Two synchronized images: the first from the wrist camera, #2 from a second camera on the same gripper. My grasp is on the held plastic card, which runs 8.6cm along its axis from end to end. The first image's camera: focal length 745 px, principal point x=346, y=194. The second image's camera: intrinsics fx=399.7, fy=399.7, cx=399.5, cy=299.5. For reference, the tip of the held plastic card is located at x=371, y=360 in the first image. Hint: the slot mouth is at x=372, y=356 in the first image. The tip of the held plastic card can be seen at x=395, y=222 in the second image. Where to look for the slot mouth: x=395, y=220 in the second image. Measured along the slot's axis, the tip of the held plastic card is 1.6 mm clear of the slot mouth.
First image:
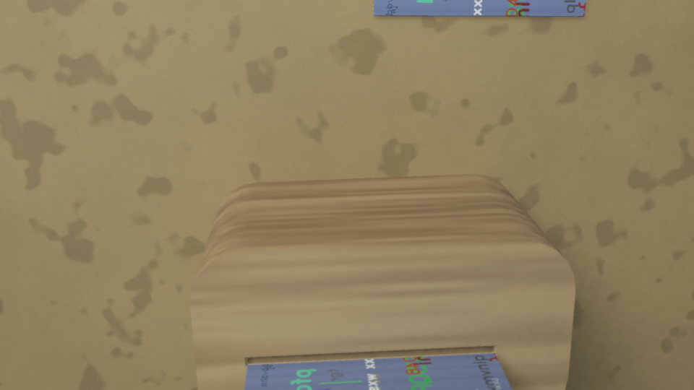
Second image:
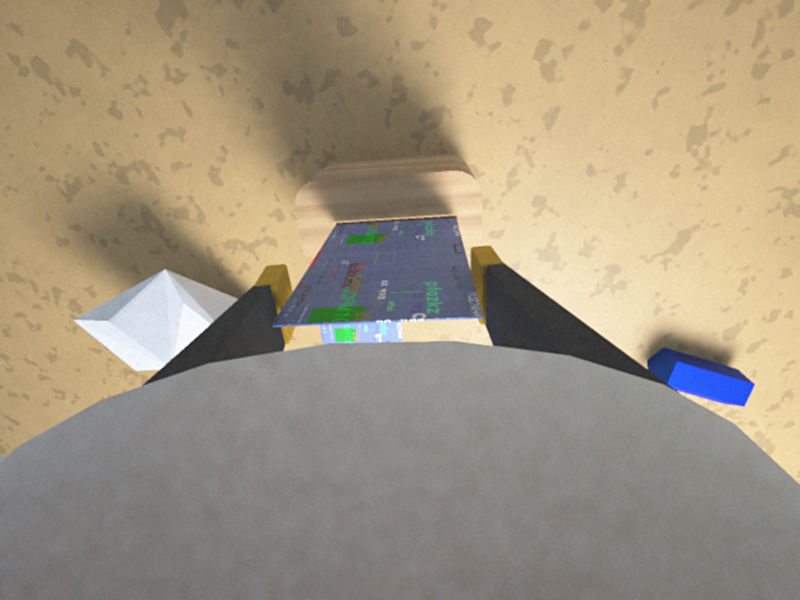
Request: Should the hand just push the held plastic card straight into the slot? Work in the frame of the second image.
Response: Yes. It's lined up and straight, so push it straight in.
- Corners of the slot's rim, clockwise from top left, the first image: x=251, y=359, x=490, y=348, x=490, y=353, x=252, y=365
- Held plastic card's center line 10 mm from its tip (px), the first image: x=376, y=385
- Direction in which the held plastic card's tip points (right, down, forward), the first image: [-0.06, -0.32, 0.95]
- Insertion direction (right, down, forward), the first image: [-0.06, -0.32, 0.95]
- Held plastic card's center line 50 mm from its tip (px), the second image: x=386, y=266
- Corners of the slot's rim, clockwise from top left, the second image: x=337, y=222, x=454, y=215, x=454, y=218, x=337, y=225
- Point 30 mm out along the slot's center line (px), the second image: x=390, y=243
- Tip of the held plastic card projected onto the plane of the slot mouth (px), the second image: x=395, y=221
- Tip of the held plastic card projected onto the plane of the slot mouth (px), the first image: x=371, y=356
